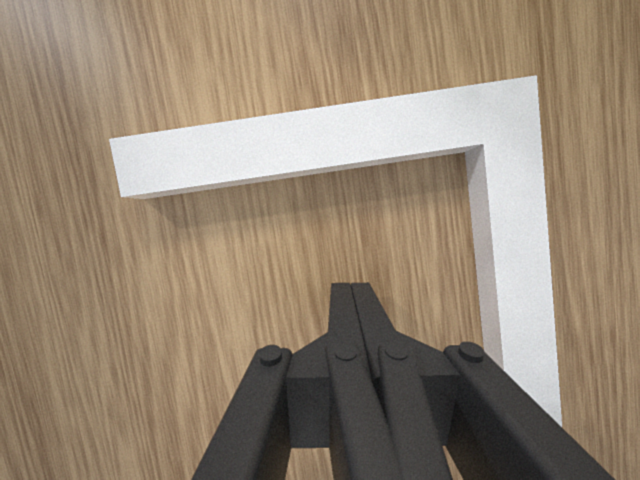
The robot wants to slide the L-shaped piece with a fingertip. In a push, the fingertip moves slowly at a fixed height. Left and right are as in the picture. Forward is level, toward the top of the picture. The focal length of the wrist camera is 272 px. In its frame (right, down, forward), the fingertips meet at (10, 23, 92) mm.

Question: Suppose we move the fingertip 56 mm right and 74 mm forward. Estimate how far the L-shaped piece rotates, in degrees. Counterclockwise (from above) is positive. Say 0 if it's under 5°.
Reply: 0

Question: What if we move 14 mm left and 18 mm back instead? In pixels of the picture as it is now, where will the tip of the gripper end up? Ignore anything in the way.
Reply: (308, 360)

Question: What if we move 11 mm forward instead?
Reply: (350, 276)
